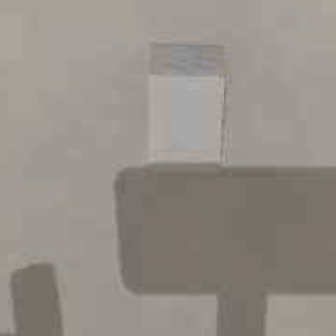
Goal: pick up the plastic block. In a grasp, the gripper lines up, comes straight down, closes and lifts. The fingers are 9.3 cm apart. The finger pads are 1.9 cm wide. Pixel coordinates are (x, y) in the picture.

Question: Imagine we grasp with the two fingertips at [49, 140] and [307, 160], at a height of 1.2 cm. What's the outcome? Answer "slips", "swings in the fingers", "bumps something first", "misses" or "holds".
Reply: holds
